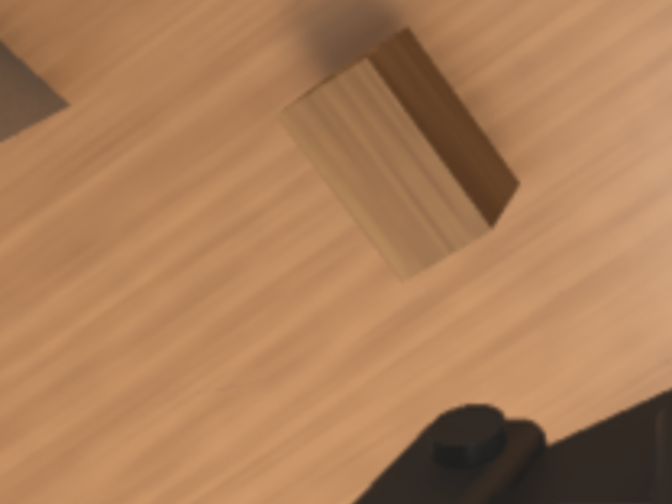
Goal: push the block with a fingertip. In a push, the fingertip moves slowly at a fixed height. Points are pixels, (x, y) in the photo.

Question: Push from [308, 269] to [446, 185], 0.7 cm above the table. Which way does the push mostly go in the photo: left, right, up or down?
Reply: right

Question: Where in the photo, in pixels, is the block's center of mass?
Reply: [405, 151]

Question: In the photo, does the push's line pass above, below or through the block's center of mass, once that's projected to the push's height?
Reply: Below it

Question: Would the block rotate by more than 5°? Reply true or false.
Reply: true
